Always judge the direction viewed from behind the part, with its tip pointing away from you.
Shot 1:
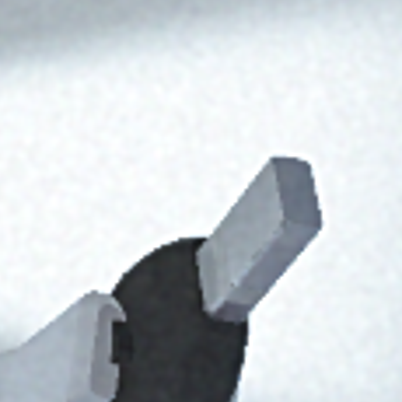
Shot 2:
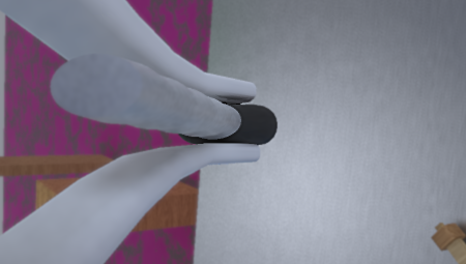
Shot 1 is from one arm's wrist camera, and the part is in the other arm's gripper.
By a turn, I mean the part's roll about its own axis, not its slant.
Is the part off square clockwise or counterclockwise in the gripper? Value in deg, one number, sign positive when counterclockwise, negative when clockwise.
-5
